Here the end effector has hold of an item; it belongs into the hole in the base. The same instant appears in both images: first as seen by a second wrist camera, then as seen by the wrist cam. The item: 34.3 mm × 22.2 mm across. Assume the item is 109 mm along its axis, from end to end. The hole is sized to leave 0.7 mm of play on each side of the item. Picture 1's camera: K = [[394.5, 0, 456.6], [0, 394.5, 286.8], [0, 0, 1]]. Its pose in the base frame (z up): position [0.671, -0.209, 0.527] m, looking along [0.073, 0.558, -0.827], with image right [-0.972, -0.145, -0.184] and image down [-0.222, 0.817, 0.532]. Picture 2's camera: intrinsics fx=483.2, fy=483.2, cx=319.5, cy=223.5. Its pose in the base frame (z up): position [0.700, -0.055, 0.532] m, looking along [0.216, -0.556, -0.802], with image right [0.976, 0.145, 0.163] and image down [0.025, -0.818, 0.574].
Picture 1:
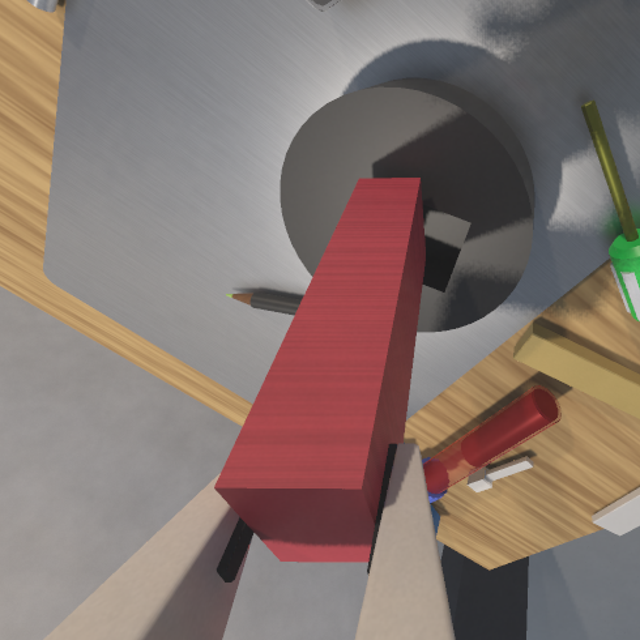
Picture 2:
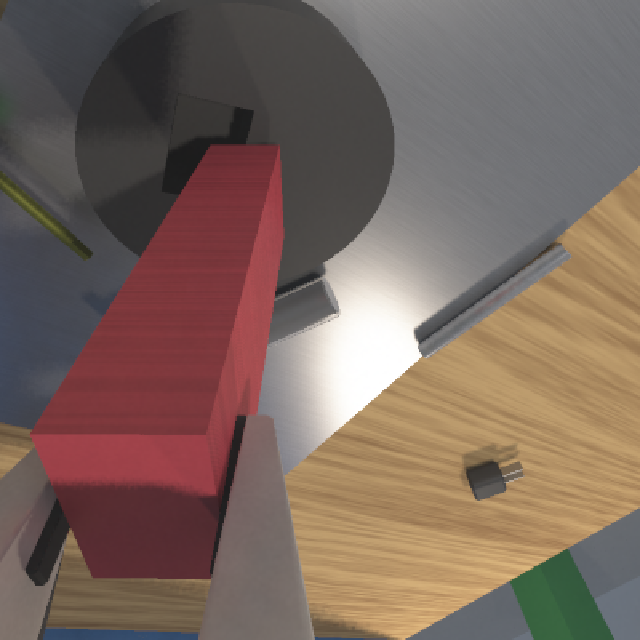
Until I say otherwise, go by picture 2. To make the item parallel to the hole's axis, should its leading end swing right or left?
left
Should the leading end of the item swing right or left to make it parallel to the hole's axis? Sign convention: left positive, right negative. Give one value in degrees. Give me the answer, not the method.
10.5
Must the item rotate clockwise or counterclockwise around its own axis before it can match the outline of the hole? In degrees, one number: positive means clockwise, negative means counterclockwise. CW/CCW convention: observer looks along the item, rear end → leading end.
17.9
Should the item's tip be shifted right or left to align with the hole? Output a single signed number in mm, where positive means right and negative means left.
-13.8
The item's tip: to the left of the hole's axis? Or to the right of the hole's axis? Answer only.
right
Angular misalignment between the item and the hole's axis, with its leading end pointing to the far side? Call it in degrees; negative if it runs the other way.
6.2
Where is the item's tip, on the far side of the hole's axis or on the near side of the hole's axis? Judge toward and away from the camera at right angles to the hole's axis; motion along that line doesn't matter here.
far side
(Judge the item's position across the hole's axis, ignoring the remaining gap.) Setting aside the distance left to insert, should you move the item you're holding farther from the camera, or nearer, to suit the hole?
Nearer
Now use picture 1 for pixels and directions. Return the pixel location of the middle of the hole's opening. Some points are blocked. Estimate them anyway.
(430, 249)
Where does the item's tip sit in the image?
(395, 219)
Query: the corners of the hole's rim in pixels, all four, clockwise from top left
(414, 201), (471, 223), (444, 292), (394, 273)
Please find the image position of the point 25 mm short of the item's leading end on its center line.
(385, 256)
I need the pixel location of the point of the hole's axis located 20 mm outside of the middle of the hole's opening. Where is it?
(417, 274)
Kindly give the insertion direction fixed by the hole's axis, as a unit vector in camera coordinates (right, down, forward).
[0.18, -0.53, 0.83]
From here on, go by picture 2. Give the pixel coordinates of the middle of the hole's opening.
(206, 152)
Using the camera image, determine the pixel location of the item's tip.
(249, 192)
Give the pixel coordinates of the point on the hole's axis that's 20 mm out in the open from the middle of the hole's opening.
(204, 183)
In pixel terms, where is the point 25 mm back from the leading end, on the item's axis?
(237, 228)
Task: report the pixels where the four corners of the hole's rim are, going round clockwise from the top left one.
(177, 92), (254, 111), (230, 204), (161, 191)
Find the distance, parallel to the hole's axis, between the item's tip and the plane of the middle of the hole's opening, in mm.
4.2 mm
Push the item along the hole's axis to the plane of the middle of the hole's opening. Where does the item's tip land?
(248, 186)
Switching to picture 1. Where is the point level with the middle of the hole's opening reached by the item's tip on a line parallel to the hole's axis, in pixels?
(398, 215)
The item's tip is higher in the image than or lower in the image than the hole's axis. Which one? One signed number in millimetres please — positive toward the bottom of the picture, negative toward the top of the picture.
-14.1
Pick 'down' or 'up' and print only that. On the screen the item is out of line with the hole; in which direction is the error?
up
